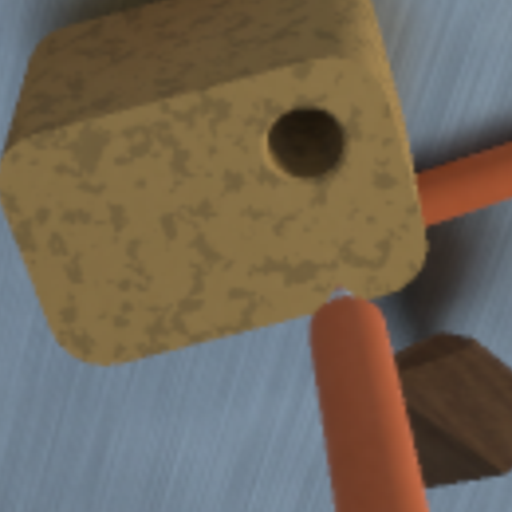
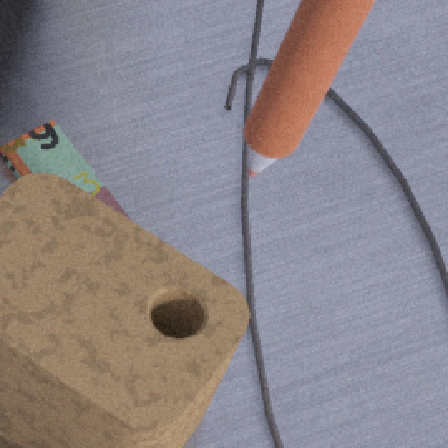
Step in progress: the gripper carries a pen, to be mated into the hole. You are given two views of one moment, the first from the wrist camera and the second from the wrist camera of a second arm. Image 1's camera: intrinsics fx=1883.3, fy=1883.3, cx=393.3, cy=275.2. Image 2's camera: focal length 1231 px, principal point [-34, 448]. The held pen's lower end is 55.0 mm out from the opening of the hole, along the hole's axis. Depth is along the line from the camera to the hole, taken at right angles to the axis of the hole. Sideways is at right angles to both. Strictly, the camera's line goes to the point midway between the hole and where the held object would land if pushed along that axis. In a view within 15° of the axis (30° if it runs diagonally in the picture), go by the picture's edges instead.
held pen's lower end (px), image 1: [339, 288]
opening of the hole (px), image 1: [305, 145]
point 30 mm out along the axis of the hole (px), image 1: [310, 225]
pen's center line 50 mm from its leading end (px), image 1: [376, 481]
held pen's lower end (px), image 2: [251, 174]
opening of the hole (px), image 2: [177, 312]
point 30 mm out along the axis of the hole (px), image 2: [204, 241]
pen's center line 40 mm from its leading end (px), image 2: [323, 29]
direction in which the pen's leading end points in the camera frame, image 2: [-0.07, 0.37, 0.92]
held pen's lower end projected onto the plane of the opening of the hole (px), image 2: [194, 317]
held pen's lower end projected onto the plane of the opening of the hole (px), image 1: [325, 132]

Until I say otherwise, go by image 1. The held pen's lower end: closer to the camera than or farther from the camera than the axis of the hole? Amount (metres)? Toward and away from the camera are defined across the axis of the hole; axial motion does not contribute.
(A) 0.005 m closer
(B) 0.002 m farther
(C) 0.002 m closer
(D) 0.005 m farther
C

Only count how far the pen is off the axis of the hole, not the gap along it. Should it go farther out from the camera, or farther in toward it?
Farther out from the camera, 2 mm.

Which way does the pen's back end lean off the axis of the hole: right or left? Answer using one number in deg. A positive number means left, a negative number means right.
-3

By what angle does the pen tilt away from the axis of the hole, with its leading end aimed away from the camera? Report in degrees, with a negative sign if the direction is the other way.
1

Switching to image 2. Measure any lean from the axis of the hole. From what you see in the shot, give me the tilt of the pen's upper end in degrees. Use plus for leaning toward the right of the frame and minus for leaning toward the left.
3°
